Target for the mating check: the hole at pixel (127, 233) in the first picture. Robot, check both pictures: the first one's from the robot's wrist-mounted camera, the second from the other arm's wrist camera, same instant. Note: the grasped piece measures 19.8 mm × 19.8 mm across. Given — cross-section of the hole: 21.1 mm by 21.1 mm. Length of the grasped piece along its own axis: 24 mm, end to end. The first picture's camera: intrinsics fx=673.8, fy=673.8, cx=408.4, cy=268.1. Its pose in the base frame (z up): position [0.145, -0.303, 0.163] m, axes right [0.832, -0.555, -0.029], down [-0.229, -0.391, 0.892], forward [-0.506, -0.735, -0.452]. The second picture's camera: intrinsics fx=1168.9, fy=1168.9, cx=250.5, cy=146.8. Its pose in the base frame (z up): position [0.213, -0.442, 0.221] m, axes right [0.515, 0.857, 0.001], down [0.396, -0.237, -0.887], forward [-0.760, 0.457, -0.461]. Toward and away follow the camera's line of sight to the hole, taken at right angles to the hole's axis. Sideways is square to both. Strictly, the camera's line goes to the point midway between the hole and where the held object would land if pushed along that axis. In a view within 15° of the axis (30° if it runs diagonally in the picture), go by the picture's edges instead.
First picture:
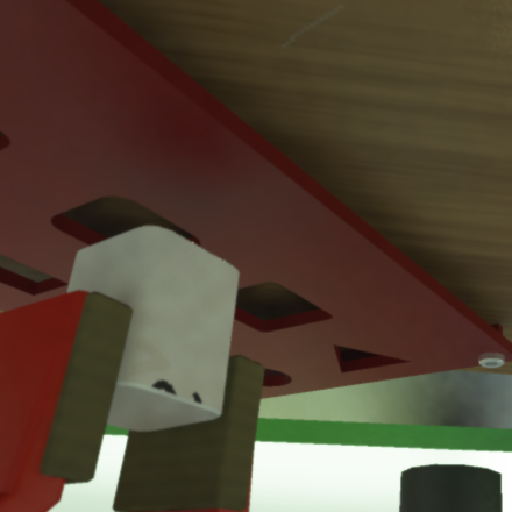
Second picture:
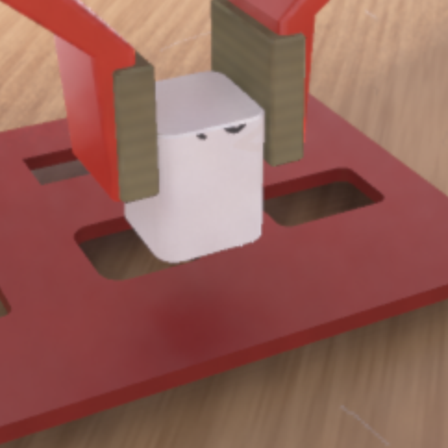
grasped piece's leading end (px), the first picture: (160,263)
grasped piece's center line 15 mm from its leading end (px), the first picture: (144,350)
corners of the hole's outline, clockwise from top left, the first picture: (40,221), (118,190), (210,245), (135,268)
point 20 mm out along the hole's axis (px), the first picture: (102,334)
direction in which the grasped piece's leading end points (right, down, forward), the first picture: [0.00, -0.88, 0.47]
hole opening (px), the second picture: (138,242)
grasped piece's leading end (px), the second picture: (192,224)
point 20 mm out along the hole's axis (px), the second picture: (133,149)
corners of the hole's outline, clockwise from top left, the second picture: (67,230), (167,204), (212,255), (106,285)
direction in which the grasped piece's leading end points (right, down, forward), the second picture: [-0.01, 0.87, 0.49]
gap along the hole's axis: 11.9 mm
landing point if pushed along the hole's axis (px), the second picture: (194,281)
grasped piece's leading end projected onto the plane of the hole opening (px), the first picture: (174,201)

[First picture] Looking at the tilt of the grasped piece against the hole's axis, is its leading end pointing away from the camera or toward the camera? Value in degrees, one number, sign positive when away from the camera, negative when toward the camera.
1.6

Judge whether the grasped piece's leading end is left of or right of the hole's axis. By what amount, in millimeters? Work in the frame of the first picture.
6.3 mm right

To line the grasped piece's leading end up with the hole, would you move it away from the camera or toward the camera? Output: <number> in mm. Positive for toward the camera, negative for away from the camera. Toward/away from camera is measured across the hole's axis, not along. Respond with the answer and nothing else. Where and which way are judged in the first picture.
-15.8

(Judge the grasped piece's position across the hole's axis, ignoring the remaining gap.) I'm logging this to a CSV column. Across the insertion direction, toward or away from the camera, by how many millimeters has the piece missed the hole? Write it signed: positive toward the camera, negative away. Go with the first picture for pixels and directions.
15.8

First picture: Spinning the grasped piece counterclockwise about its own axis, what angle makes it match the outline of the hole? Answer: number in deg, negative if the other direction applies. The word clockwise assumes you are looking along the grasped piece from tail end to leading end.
0.0

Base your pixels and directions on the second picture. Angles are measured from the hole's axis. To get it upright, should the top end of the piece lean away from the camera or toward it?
away

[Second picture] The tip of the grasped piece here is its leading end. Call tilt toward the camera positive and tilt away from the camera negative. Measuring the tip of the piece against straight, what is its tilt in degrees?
-2.0°

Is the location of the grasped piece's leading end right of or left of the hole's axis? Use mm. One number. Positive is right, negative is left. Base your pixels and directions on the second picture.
10.0

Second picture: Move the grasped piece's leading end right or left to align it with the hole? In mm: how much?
10.0 mm left
